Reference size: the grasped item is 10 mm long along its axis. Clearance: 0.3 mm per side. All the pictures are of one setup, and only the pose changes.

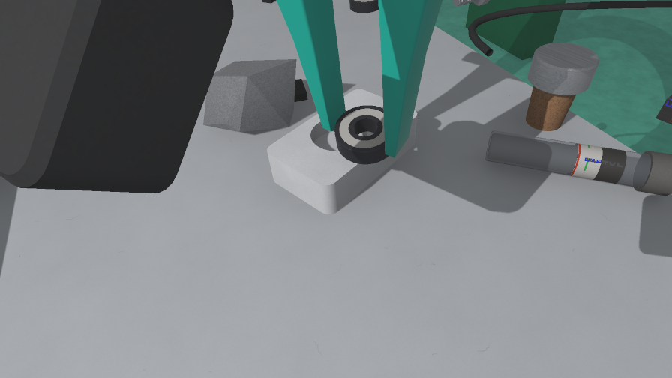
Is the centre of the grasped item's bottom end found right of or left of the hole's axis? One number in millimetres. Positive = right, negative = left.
+14.6

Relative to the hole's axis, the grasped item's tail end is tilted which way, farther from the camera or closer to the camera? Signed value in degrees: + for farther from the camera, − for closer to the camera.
-12

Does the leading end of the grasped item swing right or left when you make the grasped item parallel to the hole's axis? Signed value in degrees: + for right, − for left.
-3

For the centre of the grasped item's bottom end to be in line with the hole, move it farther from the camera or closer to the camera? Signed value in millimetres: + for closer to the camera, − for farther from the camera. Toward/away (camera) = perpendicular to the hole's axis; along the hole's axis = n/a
-15.6
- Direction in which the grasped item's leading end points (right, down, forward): [0.11, 0.55, 0.83]

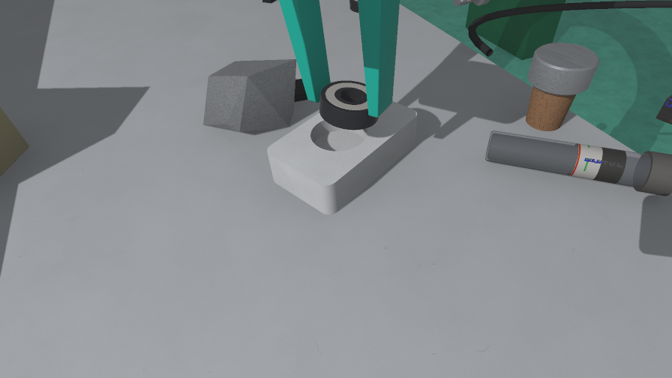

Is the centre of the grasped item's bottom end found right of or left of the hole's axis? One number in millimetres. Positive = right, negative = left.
+6.1

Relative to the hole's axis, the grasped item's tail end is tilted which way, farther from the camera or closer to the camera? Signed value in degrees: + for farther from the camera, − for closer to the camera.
+1

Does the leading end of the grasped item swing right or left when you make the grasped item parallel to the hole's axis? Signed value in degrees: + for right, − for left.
+9

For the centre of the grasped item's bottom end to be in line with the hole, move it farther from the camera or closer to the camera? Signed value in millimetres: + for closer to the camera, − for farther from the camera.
-4.7
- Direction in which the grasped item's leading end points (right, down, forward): [-0.09, 0.72, 0.69]

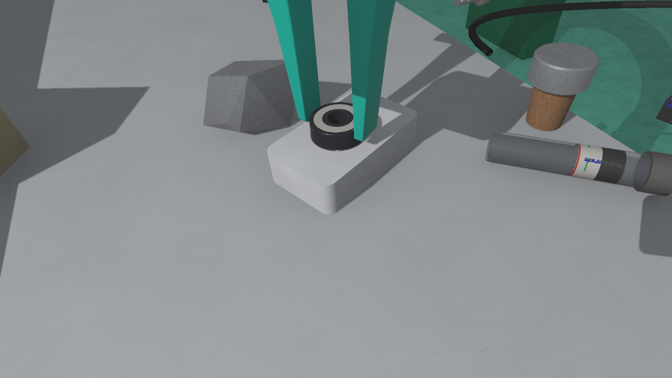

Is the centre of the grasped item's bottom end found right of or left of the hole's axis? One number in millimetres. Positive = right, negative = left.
0.0

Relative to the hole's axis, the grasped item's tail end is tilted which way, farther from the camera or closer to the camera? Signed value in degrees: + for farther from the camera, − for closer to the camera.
0

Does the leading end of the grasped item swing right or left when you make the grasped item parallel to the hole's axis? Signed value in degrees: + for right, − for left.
0

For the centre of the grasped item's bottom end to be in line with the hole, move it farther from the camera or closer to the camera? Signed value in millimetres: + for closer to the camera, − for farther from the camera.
0.0
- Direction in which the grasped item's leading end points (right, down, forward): [0.06, 0.71, 0.70]

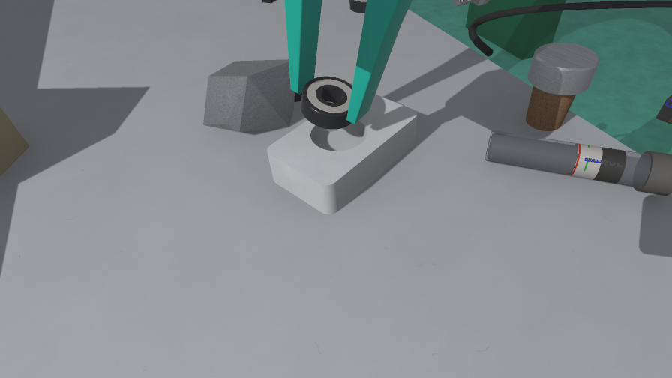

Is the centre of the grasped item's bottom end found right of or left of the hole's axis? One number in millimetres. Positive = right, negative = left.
-4.4

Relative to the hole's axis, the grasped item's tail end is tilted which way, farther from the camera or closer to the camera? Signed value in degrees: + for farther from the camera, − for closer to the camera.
-11

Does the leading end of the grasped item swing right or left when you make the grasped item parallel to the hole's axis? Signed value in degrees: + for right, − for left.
+12

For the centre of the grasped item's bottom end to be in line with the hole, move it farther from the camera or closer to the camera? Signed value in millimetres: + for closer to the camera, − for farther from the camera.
+8.1
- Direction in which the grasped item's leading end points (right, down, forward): [-0.17, 0.58, 0.80]

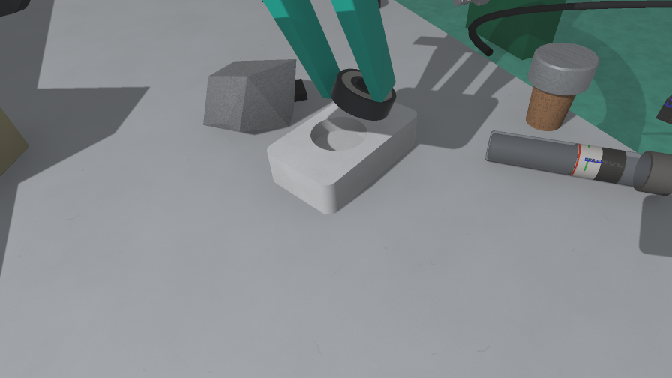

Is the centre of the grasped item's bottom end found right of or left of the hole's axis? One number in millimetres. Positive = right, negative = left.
+12.0

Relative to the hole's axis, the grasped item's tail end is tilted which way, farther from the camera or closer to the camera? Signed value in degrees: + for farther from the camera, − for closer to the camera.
+2

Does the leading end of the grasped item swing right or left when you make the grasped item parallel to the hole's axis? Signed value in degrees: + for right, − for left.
+21

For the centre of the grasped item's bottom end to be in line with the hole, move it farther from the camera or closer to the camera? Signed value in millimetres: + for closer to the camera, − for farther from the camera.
-5.9
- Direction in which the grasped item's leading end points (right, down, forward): [-0.30, 0.71, 0.64]
